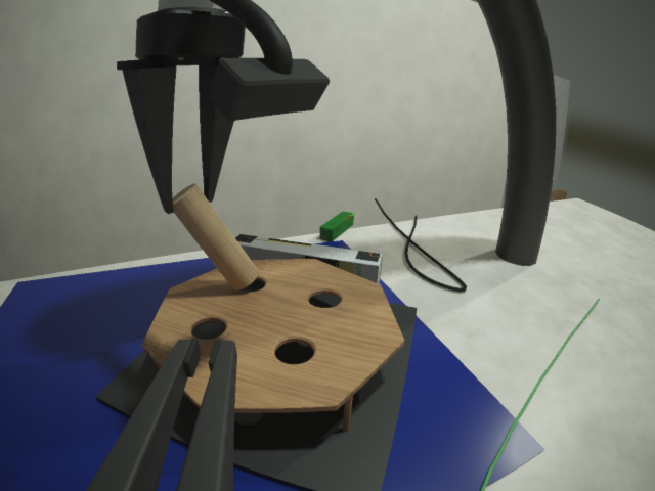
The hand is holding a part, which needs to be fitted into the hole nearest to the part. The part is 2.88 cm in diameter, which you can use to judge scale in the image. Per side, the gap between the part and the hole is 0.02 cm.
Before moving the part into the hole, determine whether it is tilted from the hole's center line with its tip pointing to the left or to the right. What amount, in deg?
29 deg right
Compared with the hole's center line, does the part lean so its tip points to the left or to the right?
Right
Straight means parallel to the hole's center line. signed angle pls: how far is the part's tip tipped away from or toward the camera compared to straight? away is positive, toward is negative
+3°
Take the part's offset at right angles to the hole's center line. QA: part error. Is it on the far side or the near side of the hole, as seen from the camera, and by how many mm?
Near side, 6 mm
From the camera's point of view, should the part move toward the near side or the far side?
Toward the far side.
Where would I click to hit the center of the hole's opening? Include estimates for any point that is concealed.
(250, 283)
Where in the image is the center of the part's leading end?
(245, 278)
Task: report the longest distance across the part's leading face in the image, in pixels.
31
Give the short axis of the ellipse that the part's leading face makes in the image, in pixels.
14
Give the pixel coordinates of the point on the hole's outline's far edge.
(249, 275)
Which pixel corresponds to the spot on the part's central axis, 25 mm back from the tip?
(230, 258)
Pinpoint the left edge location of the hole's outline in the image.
(234, 284)
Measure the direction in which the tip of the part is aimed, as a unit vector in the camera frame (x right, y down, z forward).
[0.45, 0.74, 0.50]
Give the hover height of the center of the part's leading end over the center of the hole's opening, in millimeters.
9
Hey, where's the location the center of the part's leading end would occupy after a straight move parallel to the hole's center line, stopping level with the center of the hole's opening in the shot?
(246, 287)
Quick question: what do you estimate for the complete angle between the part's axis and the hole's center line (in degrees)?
29
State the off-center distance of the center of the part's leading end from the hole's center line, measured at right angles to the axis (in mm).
8
